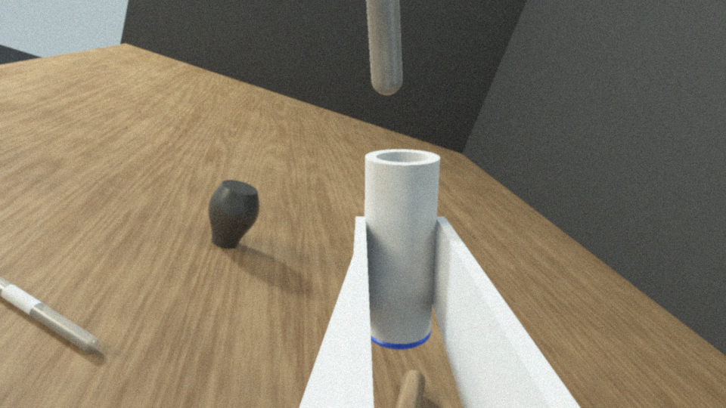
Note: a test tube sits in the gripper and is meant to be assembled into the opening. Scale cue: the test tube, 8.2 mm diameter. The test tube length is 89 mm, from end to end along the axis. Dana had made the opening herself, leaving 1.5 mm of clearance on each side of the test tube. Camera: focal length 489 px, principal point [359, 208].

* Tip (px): [387, 94]
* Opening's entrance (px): [402, 156]
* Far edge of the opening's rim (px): [402, 151]
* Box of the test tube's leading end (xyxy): [380, 93, 394, 95]
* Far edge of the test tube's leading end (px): [387, 93]
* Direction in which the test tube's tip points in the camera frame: [0.07, 0.93, 0.37]
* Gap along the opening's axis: 10.4 mm
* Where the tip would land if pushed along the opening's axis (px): [387, 132]

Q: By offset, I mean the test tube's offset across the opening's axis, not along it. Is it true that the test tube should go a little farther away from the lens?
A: No

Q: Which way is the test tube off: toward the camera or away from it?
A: Away from the camera, 31.7 mm.

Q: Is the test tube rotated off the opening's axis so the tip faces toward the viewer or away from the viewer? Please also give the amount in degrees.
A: 4° away

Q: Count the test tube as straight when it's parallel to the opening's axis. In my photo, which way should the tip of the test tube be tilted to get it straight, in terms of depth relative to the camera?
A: Toward the camera

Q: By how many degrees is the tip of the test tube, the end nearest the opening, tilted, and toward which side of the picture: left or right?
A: 4° to the right
